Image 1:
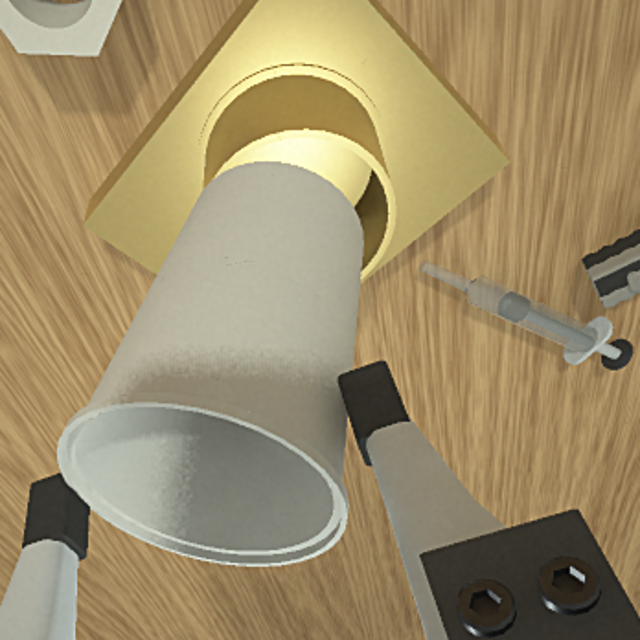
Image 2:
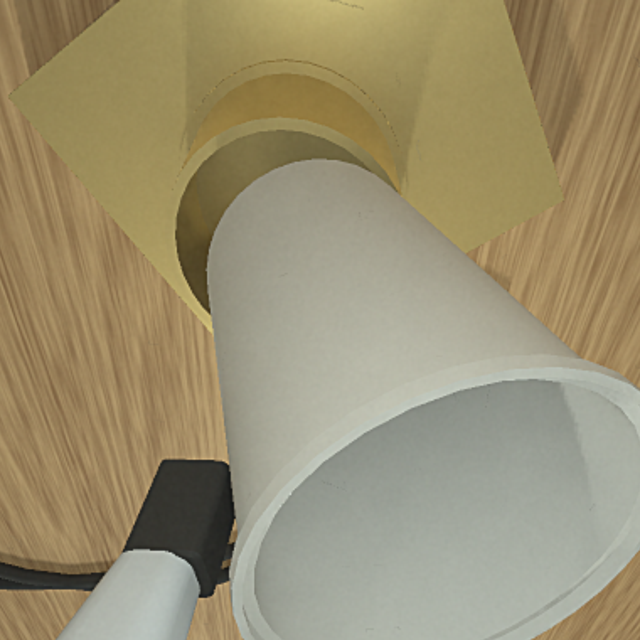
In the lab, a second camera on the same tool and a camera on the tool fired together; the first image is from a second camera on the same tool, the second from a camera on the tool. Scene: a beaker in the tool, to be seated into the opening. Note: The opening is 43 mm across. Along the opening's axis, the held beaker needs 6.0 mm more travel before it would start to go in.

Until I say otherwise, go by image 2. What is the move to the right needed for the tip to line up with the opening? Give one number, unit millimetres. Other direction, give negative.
-5.3
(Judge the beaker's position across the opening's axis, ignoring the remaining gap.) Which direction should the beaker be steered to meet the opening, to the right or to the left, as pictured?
It should be steered to the left.
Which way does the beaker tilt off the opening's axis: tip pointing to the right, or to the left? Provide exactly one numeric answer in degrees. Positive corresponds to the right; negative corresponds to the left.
-13
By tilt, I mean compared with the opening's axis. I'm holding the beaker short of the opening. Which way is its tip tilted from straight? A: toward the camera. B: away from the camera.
B
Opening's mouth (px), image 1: (297, 226)
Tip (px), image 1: (275, 240)
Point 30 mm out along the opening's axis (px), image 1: (305, 304)
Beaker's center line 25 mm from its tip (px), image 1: (254, 314)
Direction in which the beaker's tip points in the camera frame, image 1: [0.22, -0.79, 0.58]
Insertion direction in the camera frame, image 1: [0.00, -0.75, 0.66]
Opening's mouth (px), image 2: (290, 255)
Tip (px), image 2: (317, 278)
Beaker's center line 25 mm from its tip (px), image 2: (353, 347)
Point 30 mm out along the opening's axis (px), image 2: (284, 340)
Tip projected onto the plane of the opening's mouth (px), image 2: (317, 263)
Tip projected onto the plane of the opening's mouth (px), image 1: (275, 226)
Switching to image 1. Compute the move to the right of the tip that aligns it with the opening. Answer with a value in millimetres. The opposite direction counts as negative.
5.4
